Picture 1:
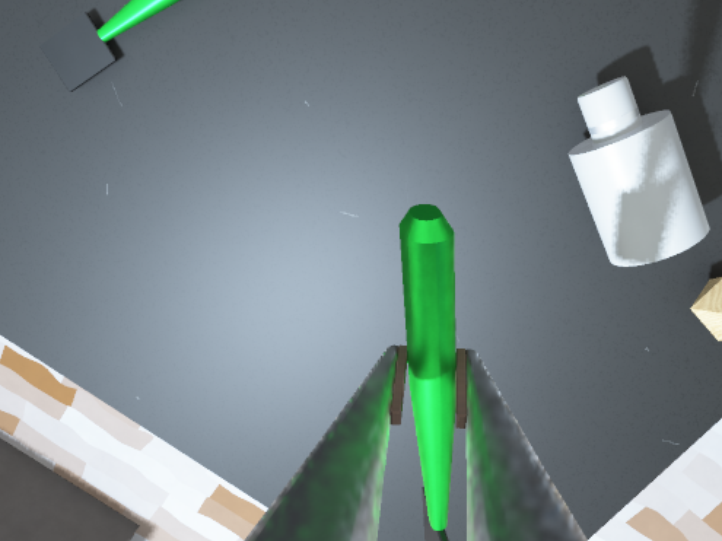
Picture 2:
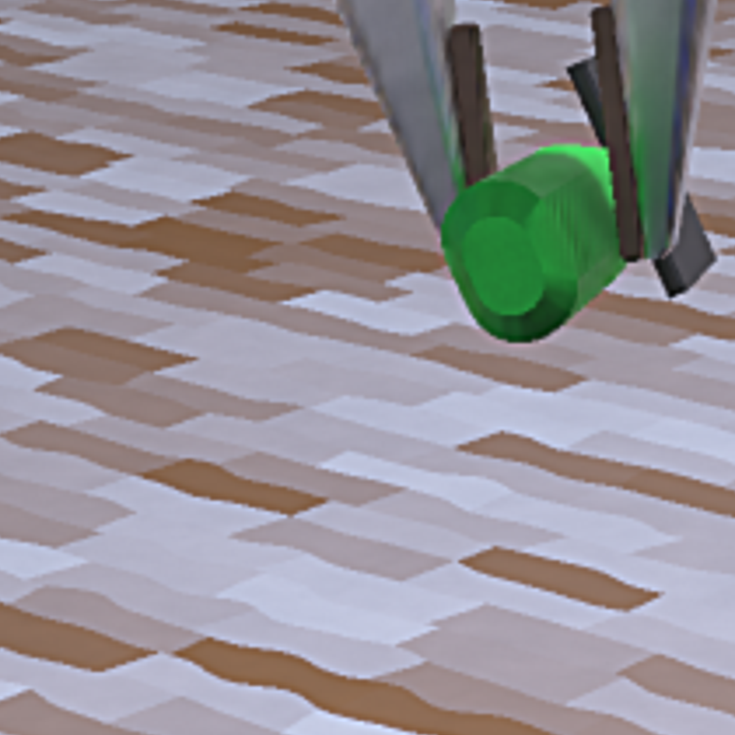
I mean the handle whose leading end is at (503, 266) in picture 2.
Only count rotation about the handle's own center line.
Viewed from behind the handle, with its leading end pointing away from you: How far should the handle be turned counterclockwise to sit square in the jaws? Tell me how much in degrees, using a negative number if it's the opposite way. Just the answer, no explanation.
+17.2
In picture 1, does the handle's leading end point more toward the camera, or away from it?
toward
